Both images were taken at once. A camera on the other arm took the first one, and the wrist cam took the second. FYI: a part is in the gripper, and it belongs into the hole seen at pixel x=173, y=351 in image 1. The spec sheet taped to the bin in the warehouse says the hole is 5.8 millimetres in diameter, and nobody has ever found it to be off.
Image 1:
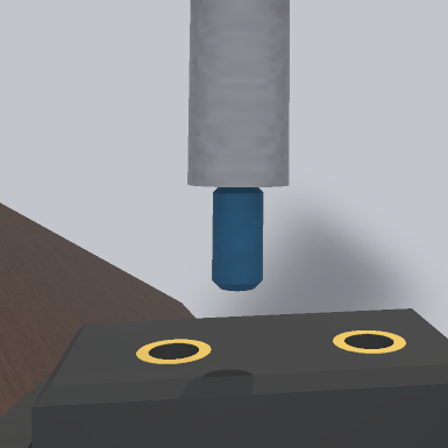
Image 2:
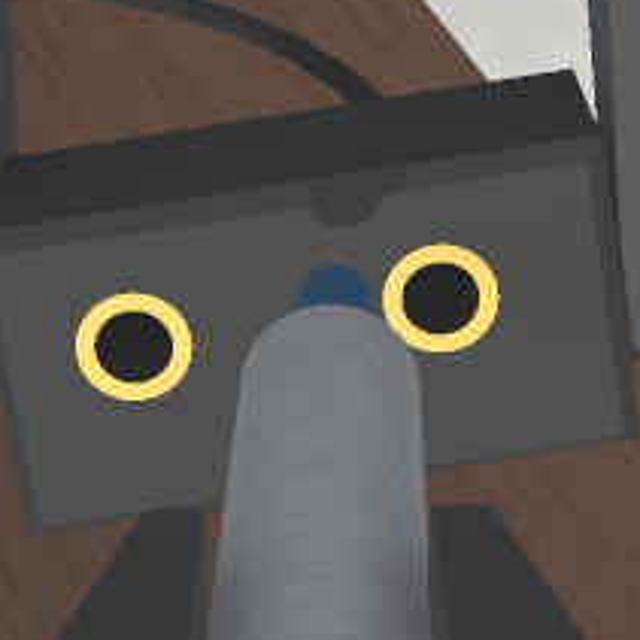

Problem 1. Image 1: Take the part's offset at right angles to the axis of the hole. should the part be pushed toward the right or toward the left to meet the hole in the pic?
toward the left
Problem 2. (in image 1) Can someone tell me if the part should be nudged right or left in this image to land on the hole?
It should be nudged left.
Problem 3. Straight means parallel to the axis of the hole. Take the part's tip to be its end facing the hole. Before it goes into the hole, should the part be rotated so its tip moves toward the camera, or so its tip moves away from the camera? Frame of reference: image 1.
It should be rotated so its tip moves away from the camera.
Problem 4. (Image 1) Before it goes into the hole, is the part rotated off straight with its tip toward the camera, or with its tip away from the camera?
It's rotated with its tip toward the camera.
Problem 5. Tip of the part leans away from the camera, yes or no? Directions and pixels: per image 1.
No
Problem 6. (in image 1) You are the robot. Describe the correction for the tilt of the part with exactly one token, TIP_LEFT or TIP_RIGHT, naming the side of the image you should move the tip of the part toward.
TIP_RIGHT
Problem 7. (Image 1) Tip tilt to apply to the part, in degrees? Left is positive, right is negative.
-2°
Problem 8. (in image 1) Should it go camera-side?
No.
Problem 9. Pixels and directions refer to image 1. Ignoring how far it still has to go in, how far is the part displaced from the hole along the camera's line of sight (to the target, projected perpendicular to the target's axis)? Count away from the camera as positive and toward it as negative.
-5.3 mm
